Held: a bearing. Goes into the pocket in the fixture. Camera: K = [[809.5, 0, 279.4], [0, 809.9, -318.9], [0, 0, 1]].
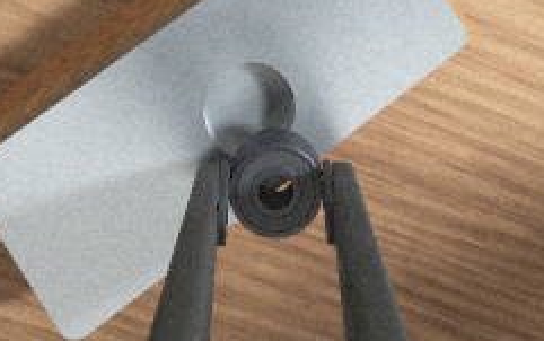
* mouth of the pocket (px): (250, 110)
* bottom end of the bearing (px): (275, 173)
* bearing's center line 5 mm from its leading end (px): (275, 187)
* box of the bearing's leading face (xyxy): [230, 128, 321, 219]
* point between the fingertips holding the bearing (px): (275, 178)
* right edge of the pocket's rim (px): (294, 98)
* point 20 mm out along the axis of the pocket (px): (256, 150)
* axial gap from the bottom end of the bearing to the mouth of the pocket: 1.5 mm
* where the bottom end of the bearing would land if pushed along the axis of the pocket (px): (275, 170)
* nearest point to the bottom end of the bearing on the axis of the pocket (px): (250, 112)

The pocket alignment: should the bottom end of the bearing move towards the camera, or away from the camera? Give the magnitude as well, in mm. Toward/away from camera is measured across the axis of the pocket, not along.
towards, 14.4 mm

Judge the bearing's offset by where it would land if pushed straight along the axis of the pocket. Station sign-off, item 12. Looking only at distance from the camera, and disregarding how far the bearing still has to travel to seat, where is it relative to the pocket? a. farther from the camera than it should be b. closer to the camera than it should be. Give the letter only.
a

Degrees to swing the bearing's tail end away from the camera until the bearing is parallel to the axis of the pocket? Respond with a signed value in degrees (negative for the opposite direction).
-4

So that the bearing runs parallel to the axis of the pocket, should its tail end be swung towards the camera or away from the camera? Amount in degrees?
towards, 4 deg

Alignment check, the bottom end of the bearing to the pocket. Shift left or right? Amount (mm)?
left, 3.1 mm
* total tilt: 8 deg
